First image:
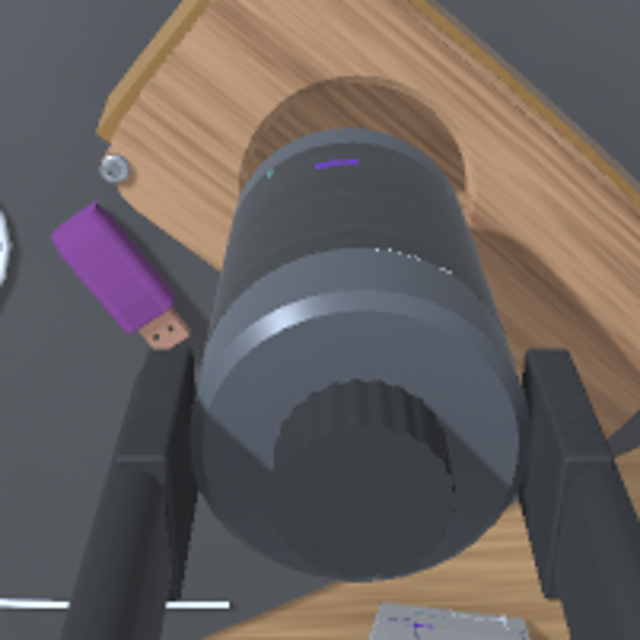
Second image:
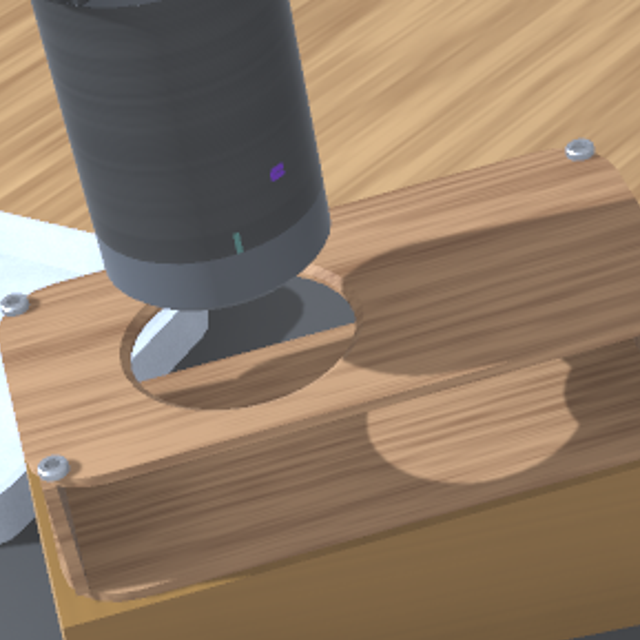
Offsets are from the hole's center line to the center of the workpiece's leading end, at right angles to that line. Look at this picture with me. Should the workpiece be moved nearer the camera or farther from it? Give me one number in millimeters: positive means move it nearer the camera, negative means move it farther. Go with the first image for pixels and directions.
+2 mm
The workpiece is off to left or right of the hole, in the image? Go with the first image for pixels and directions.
Left
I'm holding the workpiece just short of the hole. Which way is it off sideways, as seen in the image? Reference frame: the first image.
Left.
